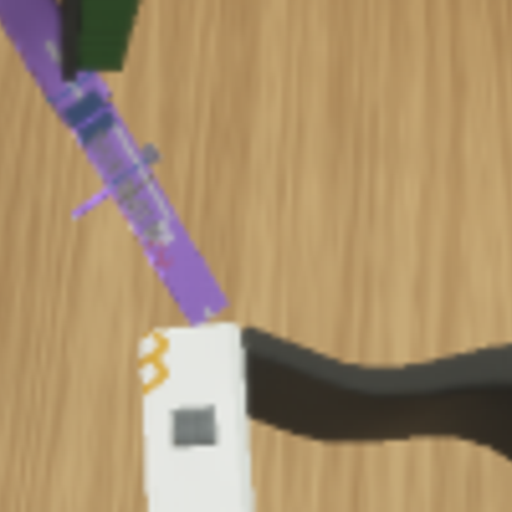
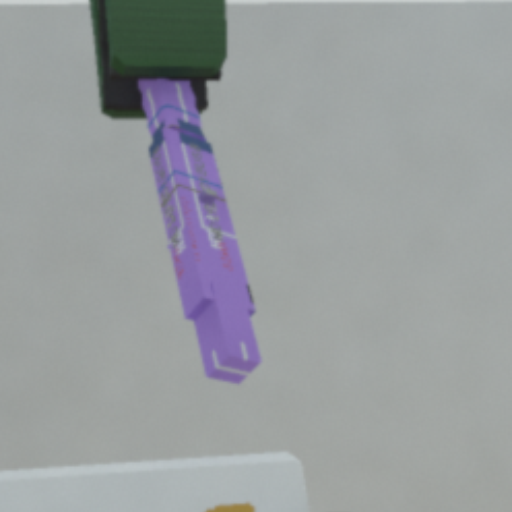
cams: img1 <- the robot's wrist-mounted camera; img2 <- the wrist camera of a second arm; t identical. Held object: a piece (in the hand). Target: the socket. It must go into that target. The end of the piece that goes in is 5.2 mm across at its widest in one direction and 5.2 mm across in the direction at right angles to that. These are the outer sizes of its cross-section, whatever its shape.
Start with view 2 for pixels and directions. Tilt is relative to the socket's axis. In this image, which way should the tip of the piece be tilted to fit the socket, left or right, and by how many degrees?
Left, 4 degrees
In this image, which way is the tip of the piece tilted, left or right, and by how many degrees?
Right, 4 degrees
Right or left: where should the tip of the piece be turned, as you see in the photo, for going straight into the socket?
left
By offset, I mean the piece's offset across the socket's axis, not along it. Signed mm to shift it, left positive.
10.7 mm
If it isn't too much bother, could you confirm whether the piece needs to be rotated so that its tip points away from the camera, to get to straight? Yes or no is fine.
Yes
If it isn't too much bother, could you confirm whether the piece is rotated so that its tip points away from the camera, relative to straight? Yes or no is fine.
No
